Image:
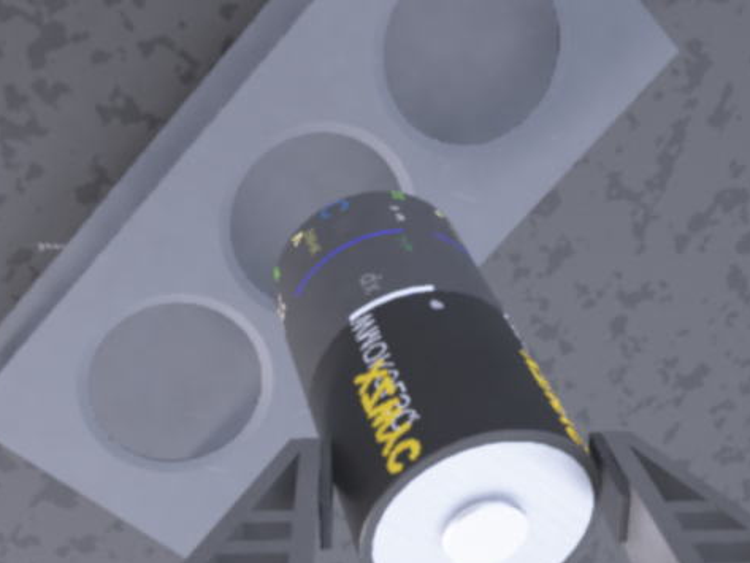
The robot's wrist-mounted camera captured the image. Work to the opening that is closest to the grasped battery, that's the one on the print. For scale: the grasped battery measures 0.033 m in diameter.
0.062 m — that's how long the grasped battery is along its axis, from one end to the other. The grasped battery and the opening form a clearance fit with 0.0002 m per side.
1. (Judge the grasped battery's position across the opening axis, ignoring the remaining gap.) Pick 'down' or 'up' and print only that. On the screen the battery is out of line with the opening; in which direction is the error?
down
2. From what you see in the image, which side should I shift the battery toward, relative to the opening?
The left
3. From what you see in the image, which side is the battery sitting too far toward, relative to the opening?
The right
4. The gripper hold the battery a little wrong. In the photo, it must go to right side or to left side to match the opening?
Left side
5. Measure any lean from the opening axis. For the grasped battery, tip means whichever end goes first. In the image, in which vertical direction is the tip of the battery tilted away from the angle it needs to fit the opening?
Up
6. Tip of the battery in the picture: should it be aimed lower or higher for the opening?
lower
